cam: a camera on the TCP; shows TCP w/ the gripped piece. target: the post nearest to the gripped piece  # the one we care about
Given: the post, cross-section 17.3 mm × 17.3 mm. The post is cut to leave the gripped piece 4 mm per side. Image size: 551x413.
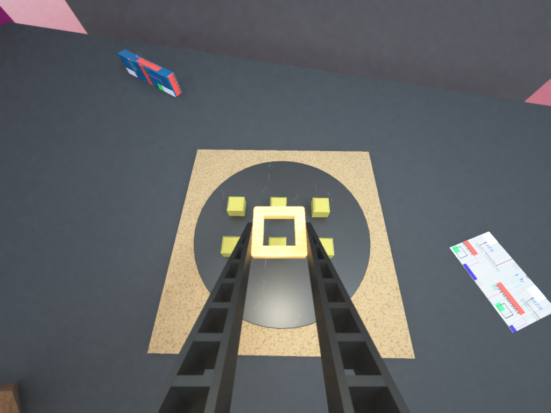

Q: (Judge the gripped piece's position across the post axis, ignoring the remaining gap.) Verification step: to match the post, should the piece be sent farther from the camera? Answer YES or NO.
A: YES
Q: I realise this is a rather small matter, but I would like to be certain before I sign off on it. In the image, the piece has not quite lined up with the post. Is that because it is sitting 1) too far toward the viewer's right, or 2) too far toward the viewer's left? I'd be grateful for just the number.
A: 1
